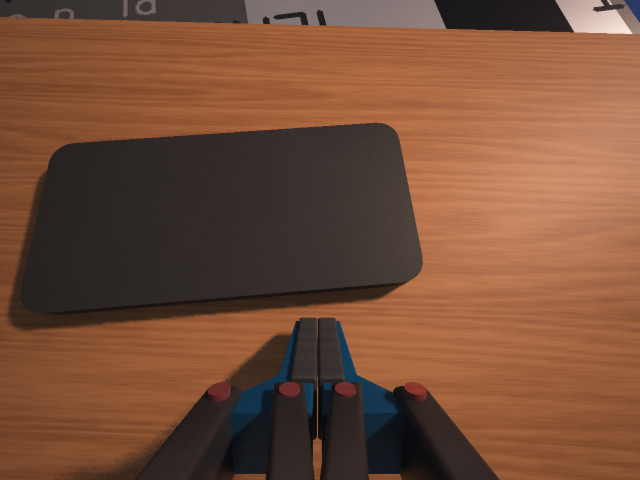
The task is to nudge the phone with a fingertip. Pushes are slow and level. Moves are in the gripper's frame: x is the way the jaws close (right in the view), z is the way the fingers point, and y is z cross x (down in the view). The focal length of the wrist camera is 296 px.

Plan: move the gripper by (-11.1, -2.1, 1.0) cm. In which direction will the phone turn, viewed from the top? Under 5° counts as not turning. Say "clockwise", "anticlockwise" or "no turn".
clockwise
